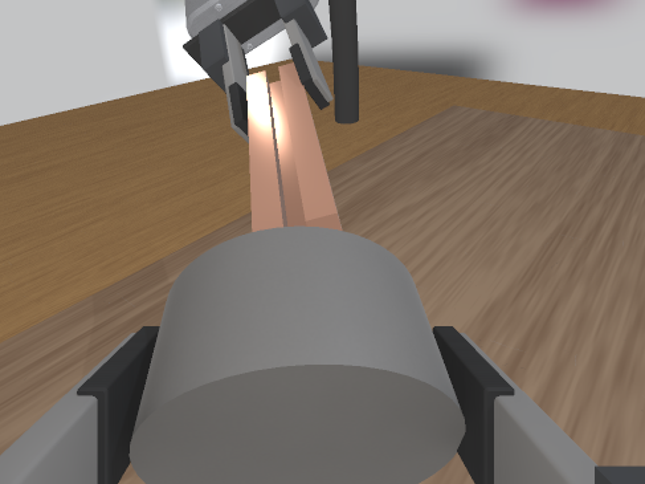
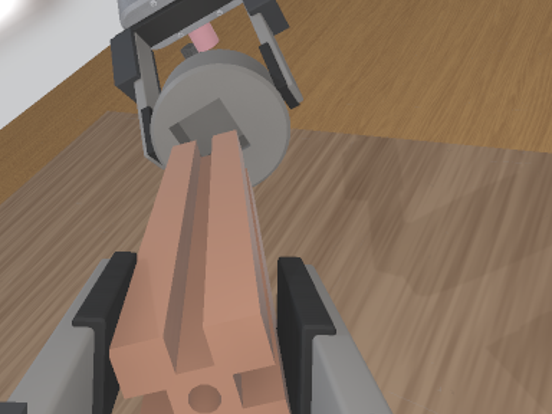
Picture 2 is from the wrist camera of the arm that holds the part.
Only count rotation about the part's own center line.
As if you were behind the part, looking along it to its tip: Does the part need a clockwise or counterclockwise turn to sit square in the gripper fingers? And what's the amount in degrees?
17 deg clockwise
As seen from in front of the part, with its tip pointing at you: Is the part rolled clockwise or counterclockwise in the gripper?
clockwise
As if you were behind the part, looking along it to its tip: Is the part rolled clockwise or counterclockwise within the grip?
counterclockwise
